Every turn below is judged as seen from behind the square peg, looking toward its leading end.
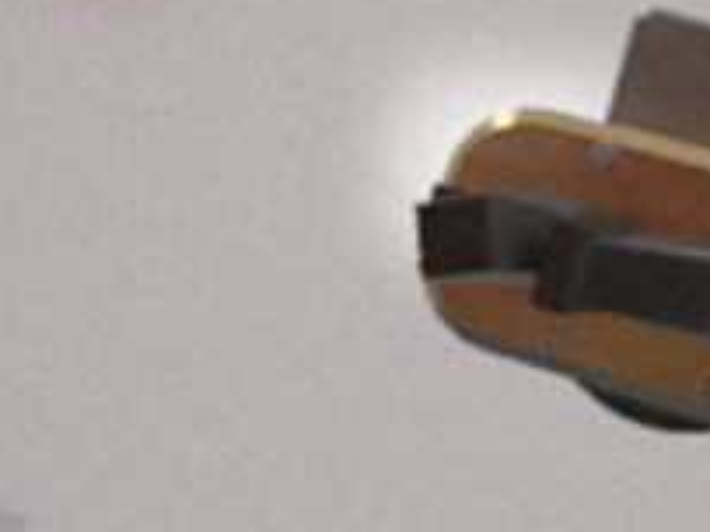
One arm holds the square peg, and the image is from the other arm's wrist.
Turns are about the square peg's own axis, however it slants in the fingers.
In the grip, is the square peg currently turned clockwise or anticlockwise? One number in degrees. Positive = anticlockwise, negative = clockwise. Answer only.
-23

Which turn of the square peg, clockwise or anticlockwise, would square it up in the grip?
anticlockwise
